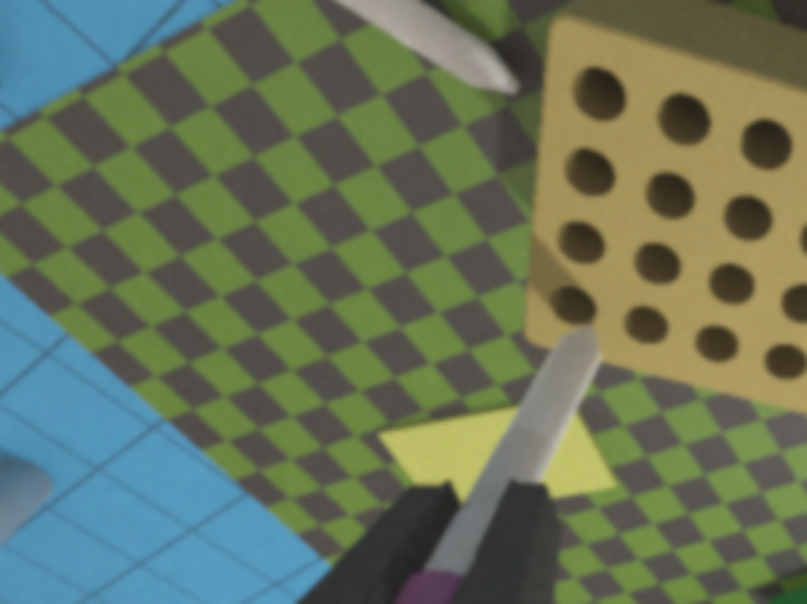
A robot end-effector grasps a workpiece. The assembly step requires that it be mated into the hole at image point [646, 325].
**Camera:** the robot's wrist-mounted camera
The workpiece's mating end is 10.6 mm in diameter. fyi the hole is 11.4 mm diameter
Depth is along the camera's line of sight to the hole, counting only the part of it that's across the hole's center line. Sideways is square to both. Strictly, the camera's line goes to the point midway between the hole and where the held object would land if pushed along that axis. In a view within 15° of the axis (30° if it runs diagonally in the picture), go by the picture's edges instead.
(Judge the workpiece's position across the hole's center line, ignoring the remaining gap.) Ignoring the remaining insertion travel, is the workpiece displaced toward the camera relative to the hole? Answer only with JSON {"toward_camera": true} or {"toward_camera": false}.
{"toward_camera": false}

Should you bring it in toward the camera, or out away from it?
In toward the camera

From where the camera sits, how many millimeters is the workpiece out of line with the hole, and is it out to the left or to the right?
11.5 mm, to the left

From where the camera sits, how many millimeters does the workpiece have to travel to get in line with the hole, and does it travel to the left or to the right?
11.5 mm, to the right

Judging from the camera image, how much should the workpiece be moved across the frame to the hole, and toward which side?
11.5 mm toward the right
